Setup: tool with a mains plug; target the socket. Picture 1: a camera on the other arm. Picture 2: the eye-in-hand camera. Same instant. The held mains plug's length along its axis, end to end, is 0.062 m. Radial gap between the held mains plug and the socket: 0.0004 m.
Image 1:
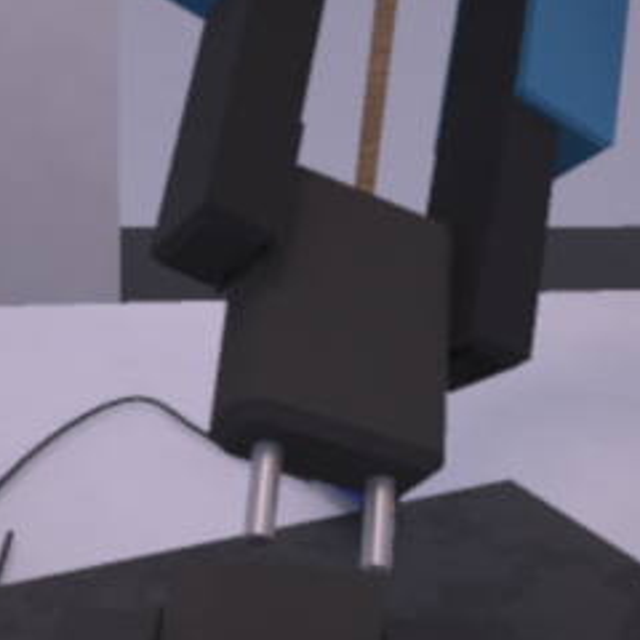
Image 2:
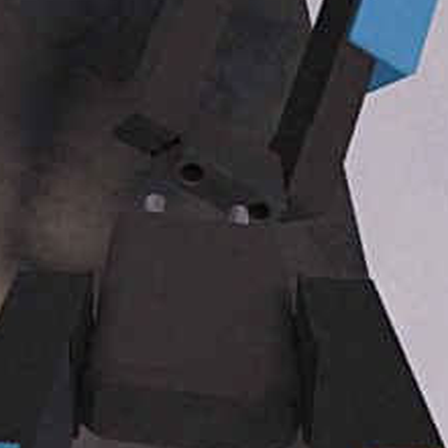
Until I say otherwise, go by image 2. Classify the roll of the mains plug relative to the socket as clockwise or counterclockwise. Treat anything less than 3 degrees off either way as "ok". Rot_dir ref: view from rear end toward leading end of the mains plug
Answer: counterclockwise

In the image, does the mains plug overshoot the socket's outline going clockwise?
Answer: No.

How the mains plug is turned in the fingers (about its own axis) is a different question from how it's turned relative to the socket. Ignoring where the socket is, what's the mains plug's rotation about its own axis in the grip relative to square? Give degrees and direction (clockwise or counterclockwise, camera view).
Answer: 7° clockwise

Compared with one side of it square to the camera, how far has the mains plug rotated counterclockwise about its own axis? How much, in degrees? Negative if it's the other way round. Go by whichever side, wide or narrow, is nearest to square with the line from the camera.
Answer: -7

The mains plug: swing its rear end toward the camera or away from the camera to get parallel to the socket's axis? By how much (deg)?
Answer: 3 degrees away

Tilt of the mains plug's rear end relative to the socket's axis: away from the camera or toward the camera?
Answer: toward

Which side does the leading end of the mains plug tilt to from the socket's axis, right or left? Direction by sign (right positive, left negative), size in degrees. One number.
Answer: 0

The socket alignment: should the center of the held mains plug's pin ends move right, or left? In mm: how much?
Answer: 7 mm right

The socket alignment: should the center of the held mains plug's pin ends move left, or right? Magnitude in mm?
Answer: 7 mm right
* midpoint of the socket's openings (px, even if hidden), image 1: (277, 579)
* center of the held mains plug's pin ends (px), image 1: (318, 558)
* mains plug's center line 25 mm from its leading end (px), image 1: (330, 407)
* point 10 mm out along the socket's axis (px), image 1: (281, 514)
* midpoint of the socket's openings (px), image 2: (225, 193)
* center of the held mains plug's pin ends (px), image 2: (196, 206)
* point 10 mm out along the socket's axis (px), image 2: (226, 219)
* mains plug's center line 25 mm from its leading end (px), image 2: (195, 274)
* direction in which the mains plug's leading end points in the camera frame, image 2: [0.03, -0.53, 0.85]
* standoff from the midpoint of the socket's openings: 5 mm
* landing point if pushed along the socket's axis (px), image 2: (197, 193)
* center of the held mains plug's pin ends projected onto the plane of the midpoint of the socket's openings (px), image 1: (316, 592)

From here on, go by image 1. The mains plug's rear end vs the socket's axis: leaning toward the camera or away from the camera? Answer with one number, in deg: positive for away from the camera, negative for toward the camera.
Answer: -2

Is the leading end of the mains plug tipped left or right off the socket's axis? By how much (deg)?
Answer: 1 degree left

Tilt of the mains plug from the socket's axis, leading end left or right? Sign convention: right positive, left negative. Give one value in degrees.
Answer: -1
